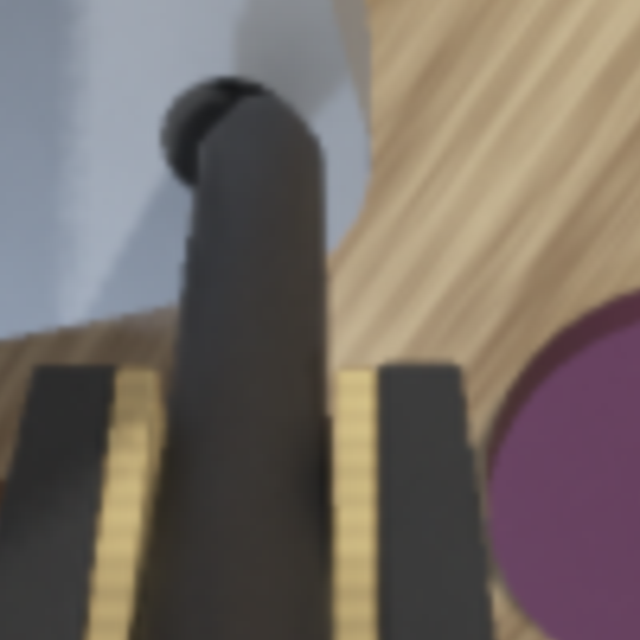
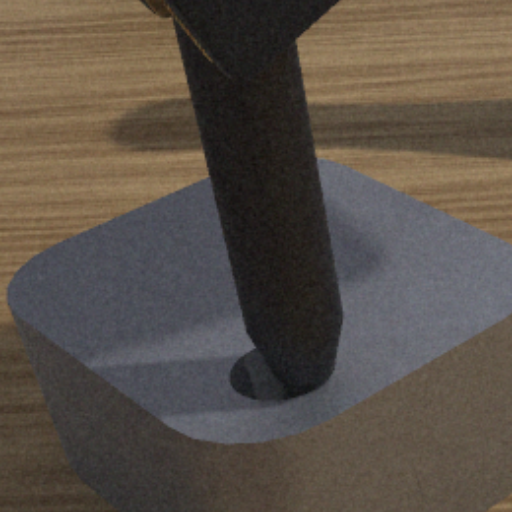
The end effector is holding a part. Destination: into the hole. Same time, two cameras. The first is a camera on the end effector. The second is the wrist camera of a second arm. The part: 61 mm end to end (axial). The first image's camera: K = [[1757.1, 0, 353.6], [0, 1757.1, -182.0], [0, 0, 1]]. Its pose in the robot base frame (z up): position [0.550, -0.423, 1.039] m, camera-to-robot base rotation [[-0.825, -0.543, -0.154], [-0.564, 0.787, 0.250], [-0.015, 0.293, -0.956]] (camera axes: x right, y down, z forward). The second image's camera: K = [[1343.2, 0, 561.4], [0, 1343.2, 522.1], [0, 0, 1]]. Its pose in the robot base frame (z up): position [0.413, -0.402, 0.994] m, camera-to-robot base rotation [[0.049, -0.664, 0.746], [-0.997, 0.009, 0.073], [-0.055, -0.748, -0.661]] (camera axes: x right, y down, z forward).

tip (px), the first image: (263, 130)
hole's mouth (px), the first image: (229, 140)
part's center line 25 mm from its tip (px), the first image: (253, 314)
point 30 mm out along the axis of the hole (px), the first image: (188, 370)
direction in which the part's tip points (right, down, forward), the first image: [-0.03, -0.29, 0.96]
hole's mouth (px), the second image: (282, 369)
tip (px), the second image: (304, 367)
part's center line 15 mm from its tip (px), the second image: (277, 235)
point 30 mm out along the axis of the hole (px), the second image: (215, 82)
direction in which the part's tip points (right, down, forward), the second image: [0.03, 0.73, 0.69]
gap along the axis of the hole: 1.2 mm
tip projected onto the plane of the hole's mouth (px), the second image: (306, 377)
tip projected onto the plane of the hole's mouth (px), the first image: (264, 123)
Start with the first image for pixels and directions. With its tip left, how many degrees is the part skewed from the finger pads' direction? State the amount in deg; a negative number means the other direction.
2.3
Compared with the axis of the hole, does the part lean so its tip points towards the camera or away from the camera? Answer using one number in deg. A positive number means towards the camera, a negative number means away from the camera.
-0.4
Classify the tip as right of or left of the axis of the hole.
right
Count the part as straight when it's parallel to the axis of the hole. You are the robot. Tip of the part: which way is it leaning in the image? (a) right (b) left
b
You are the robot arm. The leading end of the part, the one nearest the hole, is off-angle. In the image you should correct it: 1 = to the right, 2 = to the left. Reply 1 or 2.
1
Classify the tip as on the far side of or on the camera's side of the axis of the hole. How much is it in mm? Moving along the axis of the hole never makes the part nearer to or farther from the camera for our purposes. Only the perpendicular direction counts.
1.9 mm to the camera's side
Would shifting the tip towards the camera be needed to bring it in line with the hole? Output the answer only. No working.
no
